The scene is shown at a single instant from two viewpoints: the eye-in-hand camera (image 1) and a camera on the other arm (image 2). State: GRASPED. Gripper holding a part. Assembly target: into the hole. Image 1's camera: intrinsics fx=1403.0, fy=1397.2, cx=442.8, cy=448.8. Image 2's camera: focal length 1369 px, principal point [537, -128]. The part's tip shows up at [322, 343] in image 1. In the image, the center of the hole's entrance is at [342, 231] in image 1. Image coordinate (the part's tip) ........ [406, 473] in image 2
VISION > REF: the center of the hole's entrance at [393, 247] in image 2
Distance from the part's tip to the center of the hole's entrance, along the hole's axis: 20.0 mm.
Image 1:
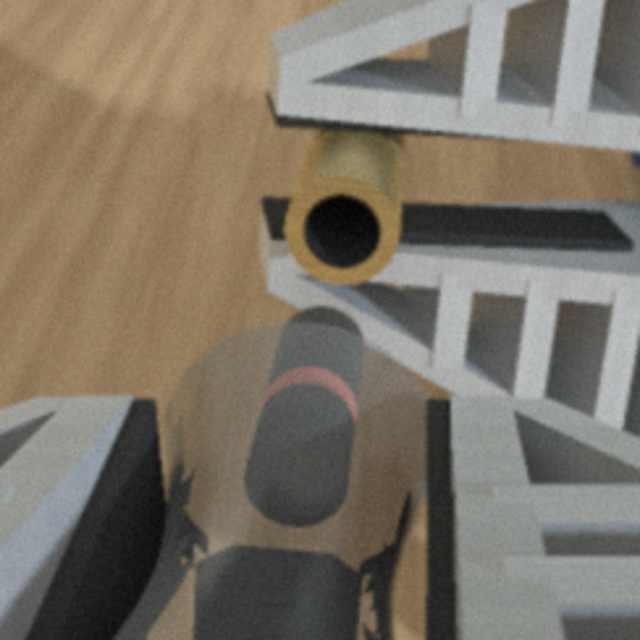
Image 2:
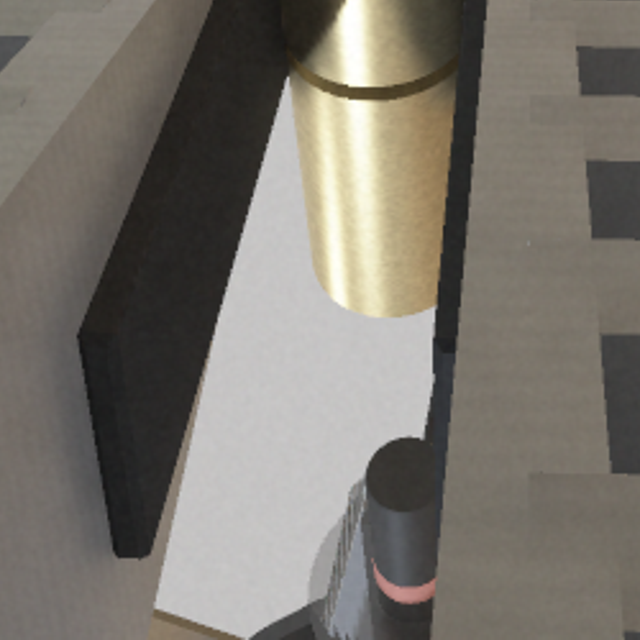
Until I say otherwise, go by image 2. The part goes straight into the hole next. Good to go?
Yes. It's lined up and straight, so push it straight in.
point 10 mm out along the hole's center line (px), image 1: [332, 283]
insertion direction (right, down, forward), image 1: [-0.01, -0.45, 0.89]
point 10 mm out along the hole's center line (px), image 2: [402, 369]
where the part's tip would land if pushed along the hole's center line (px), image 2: [390, 248]
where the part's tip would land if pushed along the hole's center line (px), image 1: [343, 229]
